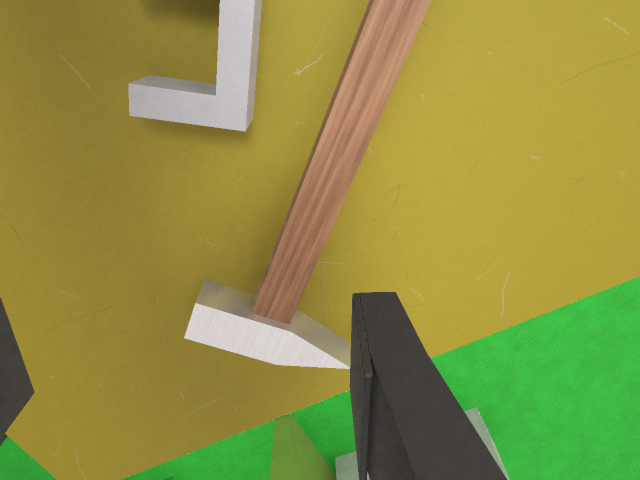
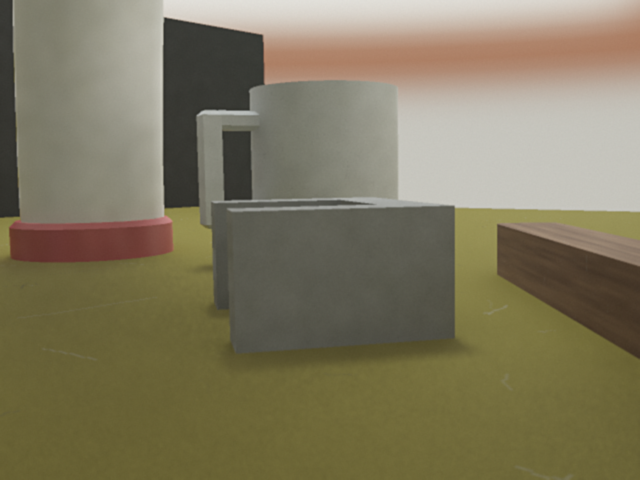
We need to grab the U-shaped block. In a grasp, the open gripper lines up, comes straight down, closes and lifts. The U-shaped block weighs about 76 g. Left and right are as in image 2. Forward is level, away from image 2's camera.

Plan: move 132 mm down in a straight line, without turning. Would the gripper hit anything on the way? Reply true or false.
false
